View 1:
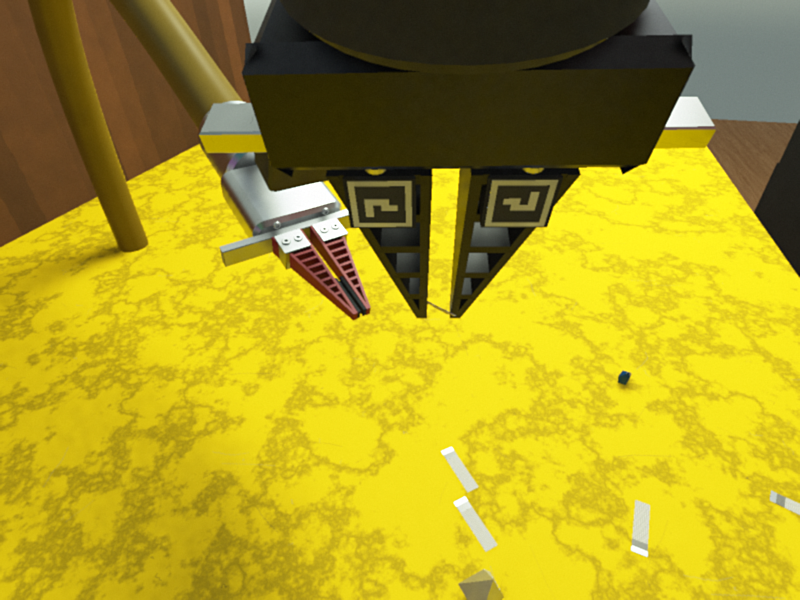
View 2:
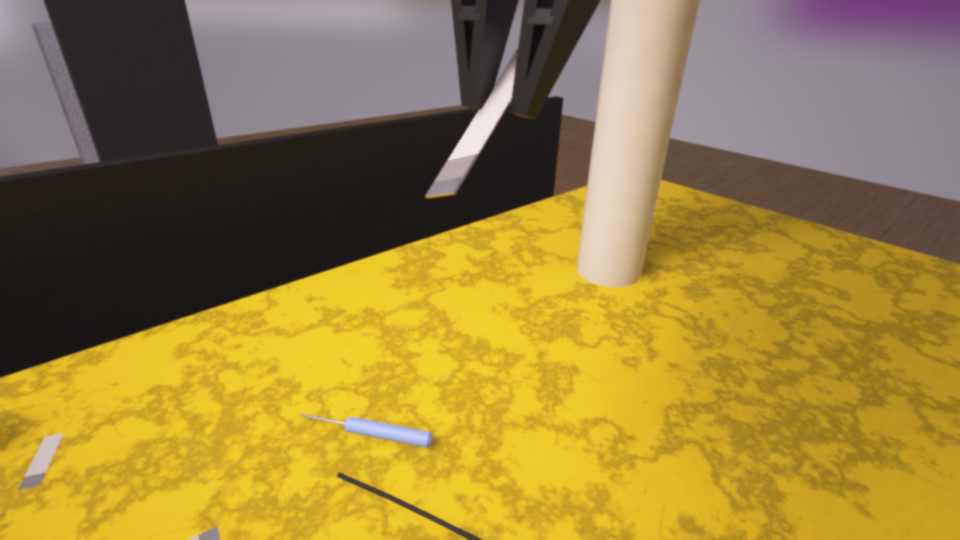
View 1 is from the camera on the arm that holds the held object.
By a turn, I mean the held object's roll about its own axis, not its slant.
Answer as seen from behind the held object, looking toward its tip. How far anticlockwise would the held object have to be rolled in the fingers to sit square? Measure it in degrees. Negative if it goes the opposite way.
27

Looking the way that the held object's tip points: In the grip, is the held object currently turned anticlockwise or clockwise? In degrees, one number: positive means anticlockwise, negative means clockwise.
-27
